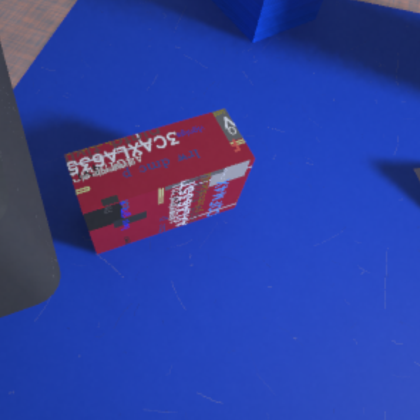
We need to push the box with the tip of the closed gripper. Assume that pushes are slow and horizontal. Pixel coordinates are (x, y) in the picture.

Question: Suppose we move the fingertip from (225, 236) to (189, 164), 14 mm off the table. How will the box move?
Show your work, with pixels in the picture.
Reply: In the picture, it goes mostly up.
The center of mass is at (158, 184). Projected to the push's height, it's at (158, 195).
The push's line passes right of the center of mass.
Pushing up, right of the center of mass, turns it counterclockwise.
Answer: It slides, and turns counterclockwise by about 45° (seen from above).
